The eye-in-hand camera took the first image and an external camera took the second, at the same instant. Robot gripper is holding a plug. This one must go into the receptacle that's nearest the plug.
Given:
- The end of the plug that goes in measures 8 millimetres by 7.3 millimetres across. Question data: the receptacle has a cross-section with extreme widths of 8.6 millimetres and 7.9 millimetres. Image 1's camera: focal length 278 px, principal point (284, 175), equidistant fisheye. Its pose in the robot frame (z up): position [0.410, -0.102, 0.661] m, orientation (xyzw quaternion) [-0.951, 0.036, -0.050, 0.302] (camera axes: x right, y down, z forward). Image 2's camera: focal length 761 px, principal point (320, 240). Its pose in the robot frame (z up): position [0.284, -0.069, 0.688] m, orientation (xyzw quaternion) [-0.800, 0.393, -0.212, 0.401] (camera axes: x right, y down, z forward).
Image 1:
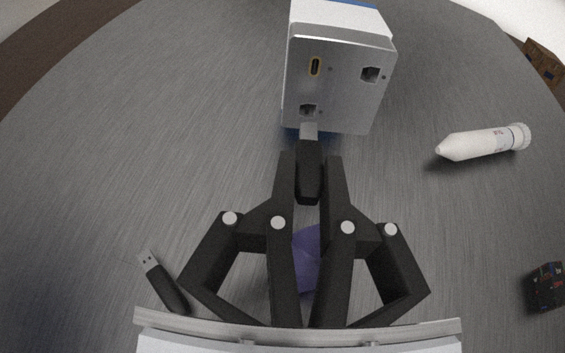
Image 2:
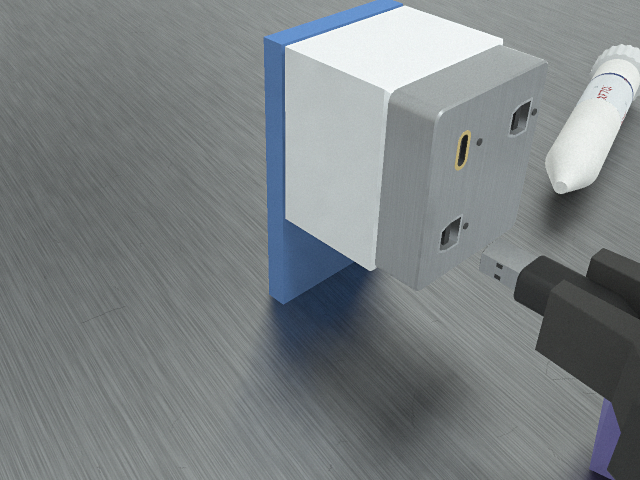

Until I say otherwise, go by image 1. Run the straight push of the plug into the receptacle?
Yes. It's lined up and straight, so guide it straight in.
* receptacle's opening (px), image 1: (307, 110)
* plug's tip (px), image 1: (307, 127)
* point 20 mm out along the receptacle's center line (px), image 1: (307, 139)
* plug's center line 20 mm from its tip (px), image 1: (308, 161)
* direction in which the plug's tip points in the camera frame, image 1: [0.05, -0.81, 0.58]
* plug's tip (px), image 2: (488, 255)
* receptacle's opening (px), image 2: (449, 235)
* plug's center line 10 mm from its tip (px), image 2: (521, 273)
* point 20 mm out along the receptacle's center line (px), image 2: (513, 269)
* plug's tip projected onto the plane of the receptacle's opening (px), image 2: (450, 235)
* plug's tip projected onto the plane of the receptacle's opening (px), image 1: (307, 110)
